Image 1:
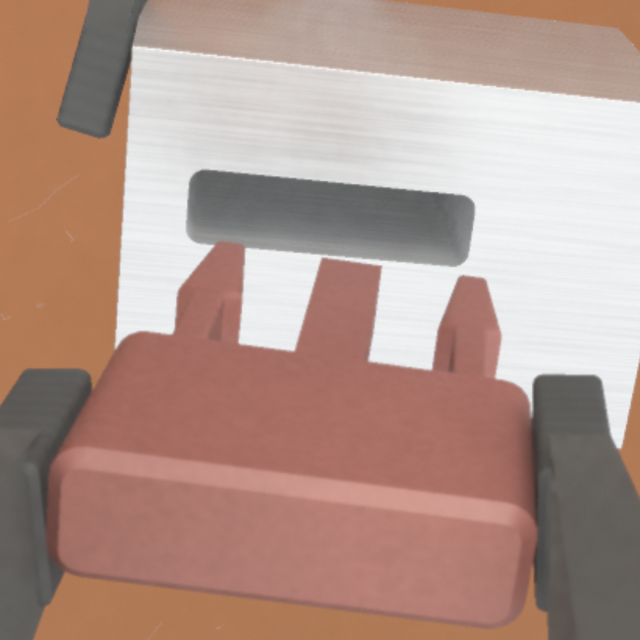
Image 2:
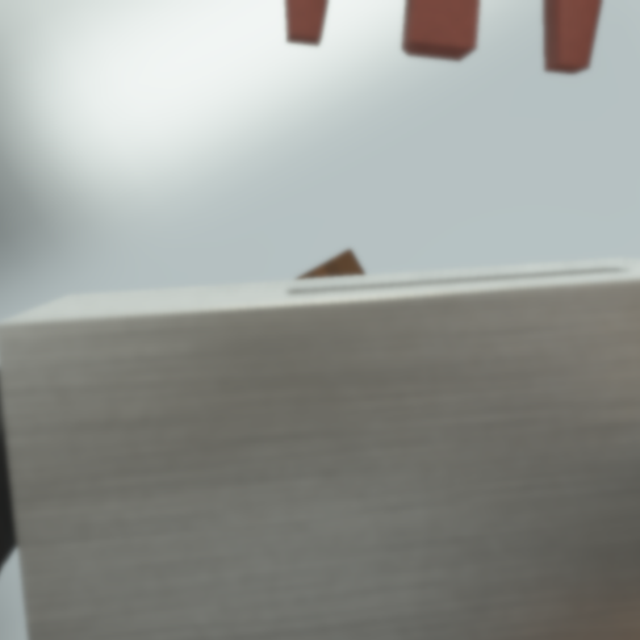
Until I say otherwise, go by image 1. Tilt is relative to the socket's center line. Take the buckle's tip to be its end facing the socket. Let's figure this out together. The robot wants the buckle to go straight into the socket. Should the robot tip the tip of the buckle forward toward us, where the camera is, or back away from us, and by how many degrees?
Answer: Forward toward us, 3 degrees.

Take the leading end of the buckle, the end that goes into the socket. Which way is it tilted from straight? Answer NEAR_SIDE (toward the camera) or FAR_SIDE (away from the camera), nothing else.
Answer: FAR_SIDE

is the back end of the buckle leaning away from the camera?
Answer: no

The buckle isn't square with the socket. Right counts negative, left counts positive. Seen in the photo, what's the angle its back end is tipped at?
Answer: 8°

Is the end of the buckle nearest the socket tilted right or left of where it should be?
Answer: right

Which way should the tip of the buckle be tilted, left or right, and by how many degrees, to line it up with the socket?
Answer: Left, 8 degrees

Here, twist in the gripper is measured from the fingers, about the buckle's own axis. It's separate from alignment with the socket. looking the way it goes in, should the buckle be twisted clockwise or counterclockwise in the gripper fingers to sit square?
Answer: counterclockwise

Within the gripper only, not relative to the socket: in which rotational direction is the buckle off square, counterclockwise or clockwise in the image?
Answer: Clockwise
